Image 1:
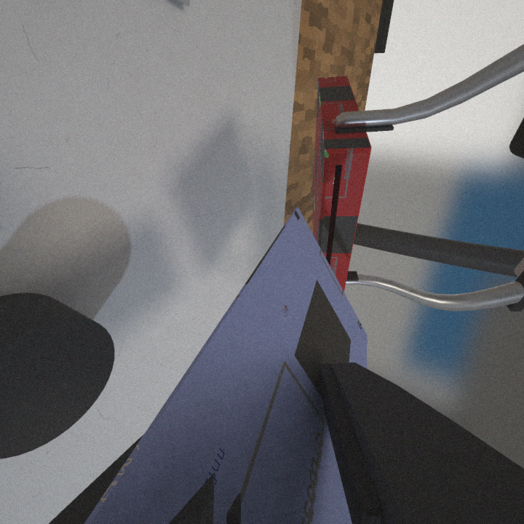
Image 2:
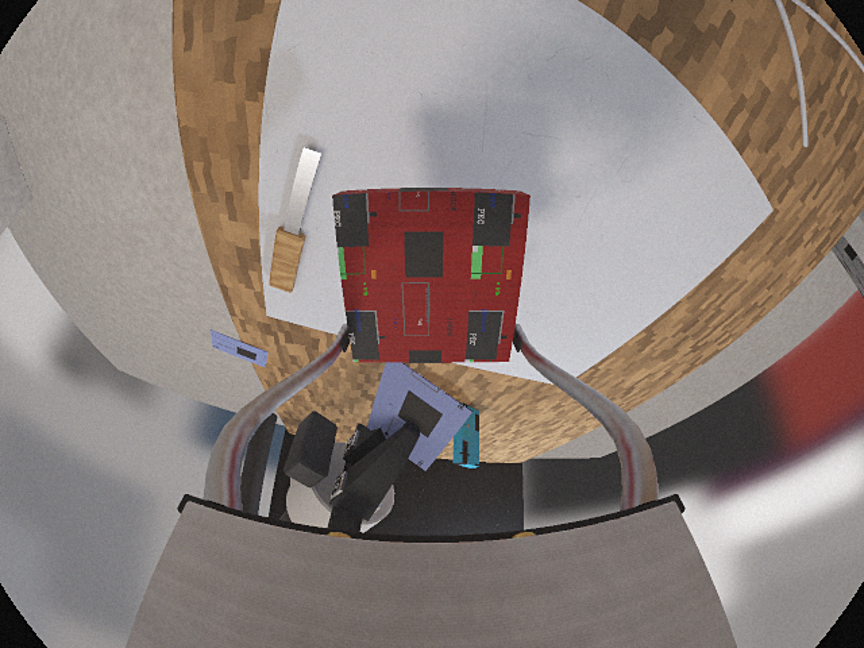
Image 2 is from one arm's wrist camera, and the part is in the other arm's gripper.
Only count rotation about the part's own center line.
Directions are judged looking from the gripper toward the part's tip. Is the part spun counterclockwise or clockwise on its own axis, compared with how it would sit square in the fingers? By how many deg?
Counterclockwise, 25.9°
